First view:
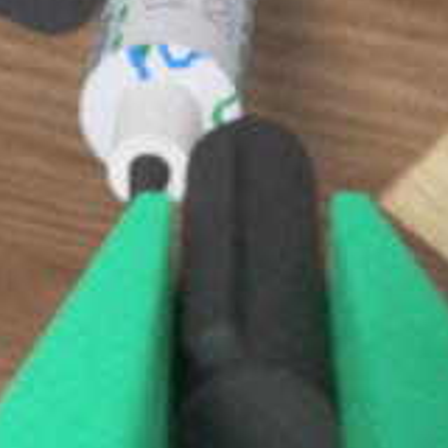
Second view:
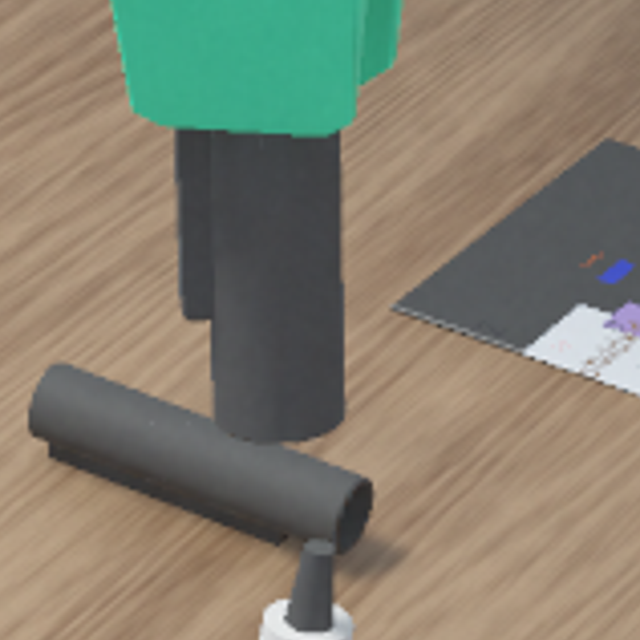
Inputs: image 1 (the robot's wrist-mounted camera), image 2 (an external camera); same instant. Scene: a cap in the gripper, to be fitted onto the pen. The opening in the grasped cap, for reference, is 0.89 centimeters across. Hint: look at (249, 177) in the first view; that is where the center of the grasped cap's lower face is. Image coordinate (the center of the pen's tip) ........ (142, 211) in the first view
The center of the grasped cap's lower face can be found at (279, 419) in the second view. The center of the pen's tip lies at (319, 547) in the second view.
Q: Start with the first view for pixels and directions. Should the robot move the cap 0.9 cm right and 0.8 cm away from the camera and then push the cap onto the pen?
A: No. That move goes the wrong way. Tilt the cap's rear end 10° away from the camera, pivoting on its leading end. Shift the cap 0.9 cm left and 0.8 cm away from the camera. Then slide it straight on.
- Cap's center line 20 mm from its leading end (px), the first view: (251, 273)
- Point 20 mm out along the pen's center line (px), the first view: (117, 344)
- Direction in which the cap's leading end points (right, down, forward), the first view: [0.00, -0.21, 0.98]
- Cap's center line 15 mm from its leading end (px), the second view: (274, 244)
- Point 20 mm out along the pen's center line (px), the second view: (351, 323)
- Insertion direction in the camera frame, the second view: [-0.11, 0.81, 0.57]
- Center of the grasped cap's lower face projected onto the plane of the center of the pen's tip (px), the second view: (271, 476)
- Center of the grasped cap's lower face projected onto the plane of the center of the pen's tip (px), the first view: (252, 146)

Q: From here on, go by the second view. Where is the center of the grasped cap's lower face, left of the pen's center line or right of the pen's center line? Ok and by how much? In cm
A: 0.5 cm left
